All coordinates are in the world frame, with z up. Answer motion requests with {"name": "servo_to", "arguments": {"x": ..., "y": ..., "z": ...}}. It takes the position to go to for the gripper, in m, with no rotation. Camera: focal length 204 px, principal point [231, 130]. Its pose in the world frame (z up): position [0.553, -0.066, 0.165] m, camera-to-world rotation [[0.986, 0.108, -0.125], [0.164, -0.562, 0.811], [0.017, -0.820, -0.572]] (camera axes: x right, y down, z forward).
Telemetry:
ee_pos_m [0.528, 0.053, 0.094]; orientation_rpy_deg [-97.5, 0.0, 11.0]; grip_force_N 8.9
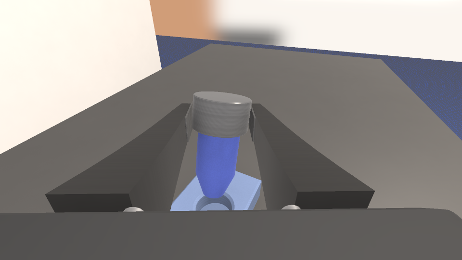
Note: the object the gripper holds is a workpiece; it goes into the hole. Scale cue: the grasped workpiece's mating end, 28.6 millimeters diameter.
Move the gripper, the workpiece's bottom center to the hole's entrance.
{"name": "servo_to", "arguments": {"x": 0.528, "y": 0.051, "z": 0.079}}
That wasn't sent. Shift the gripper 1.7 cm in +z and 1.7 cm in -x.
{"name": "servo_to", "arguments": {"x": 0.511, "y": 0.053, "z": 0.111}}
